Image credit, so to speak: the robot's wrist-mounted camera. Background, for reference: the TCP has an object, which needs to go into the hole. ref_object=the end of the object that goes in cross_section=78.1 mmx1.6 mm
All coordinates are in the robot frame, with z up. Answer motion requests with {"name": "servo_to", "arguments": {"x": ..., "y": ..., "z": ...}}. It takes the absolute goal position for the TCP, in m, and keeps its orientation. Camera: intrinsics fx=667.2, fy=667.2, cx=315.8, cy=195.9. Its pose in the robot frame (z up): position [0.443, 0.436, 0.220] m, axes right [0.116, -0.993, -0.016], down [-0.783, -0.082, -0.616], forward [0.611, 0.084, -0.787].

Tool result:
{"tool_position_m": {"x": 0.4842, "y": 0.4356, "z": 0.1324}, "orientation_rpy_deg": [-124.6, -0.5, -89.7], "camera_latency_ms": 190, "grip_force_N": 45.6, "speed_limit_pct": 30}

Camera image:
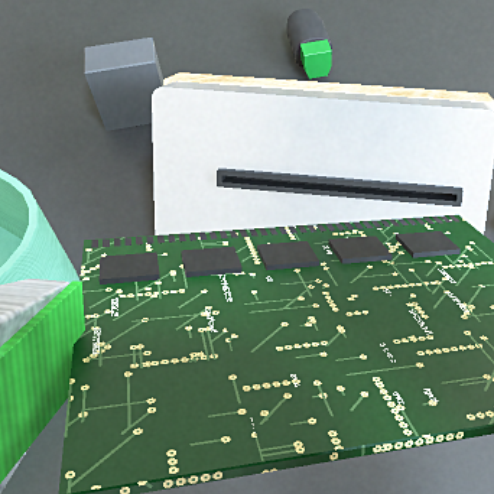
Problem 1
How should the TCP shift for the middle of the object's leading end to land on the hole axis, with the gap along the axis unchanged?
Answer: {"name": "servo_to", "arguments": {"x": 0.4747, "y": 0.4303, "z": 0.1184}}
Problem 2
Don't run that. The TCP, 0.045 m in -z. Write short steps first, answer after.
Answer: Now at {"x": 0.4842, "y": 0.4356, "z": 0.1324}
Move by {"x": 0.0000, "y": 0.0000, "z": -0.0450}
x: 0.4842 + 0.0000 = 0.4842
y: 0.4356 + 0.0000 = 0.4356
z: 0.1324 - 0.0450 = 0.0874
So: {"name": "servo_to", "arguments": {"x": 0.4842, "y": 0.4356, "z": 0.0874}}
